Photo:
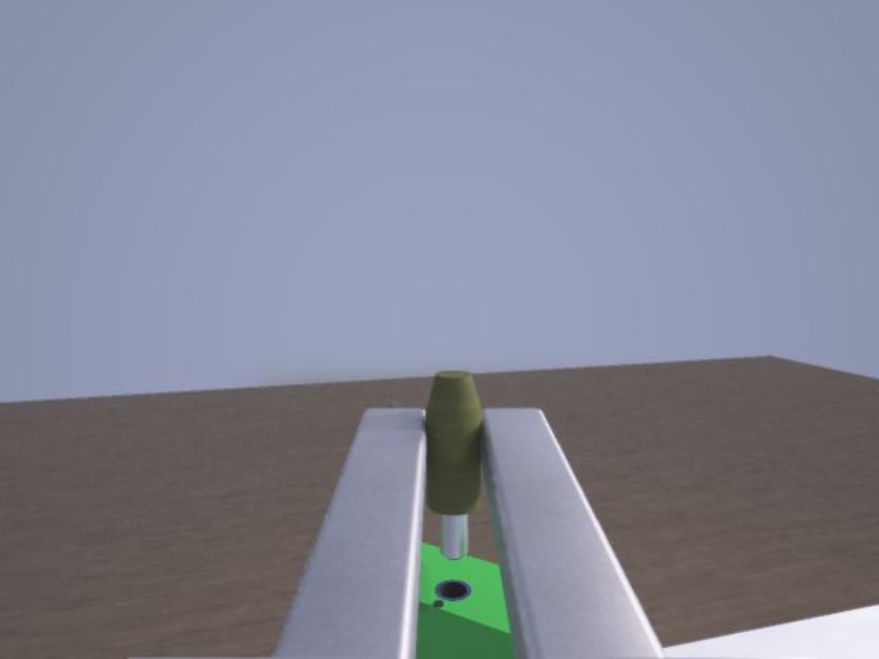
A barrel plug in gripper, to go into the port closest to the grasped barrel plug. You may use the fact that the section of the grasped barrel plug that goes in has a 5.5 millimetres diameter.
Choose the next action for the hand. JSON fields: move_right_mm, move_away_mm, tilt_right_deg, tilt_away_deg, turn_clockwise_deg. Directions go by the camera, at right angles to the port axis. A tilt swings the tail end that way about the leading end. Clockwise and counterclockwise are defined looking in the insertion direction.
{"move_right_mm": -0.2, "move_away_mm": 0.9, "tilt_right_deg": 0, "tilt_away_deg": 0, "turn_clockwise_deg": 0}
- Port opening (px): [453, 590]
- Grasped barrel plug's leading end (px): [453, 555]
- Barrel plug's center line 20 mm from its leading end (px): [453, 460]
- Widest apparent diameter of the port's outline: 28 px
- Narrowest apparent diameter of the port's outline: 16 px
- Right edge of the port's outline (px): [467, 590]
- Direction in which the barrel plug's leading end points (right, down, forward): [0.01, 0.99, 0.13]
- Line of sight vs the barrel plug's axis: 61°
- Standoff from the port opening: 8.1 mm
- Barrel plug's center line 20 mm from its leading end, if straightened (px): [453, 460]
